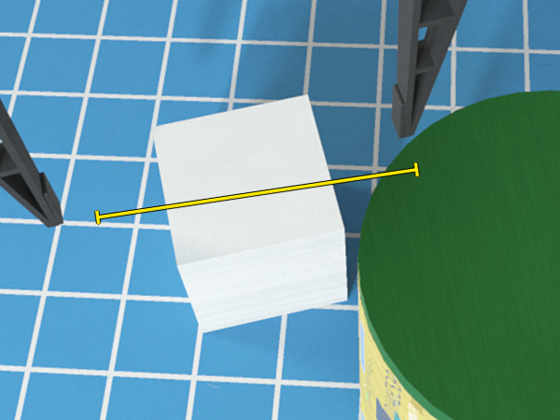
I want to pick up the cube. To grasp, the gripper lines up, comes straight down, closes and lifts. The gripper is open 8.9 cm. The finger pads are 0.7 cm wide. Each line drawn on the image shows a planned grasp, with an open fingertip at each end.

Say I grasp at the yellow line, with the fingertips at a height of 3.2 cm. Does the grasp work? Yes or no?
Yes
